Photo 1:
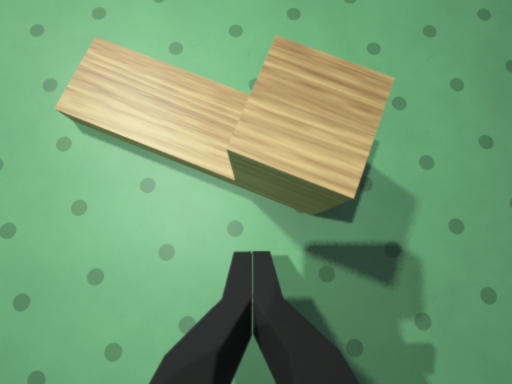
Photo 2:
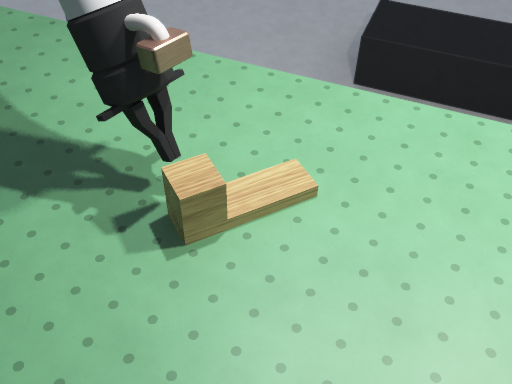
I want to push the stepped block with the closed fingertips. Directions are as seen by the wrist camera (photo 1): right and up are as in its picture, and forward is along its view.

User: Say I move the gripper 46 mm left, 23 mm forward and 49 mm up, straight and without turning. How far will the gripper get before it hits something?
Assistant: All the way

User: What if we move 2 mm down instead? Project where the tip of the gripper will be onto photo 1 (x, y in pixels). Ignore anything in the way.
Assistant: (252, 272)

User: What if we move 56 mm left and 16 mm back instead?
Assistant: (89, 279)

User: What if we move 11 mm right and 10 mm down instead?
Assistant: (278, 291)

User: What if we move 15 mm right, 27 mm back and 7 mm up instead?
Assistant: (299, 270)
